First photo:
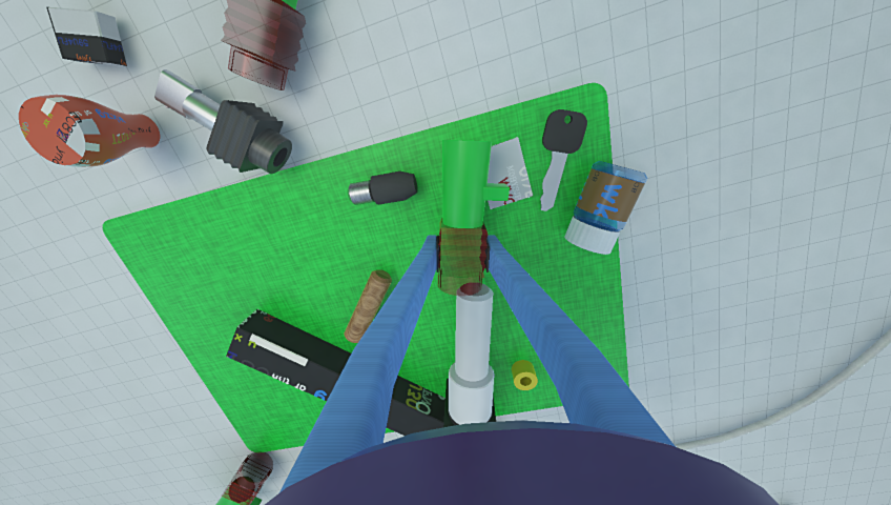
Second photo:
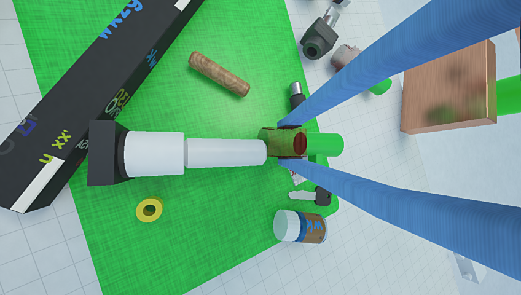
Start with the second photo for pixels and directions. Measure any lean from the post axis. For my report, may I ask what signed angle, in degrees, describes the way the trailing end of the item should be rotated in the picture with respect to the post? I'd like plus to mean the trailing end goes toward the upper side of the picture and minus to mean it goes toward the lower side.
+2°
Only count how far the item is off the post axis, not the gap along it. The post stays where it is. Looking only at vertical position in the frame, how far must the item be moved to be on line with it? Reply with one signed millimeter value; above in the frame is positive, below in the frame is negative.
-7.8 mm
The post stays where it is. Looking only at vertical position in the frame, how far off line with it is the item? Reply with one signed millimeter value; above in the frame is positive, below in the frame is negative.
+7.8 mm
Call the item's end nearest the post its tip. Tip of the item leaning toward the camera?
Yes
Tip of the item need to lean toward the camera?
No
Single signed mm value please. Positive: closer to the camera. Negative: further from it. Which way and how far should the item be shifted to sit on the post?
2.4
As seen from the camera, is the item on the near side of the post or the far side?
far
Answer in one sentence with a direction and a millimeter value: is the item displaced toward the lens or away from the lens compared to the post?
It is displaced 2.4 mm away from the lens.
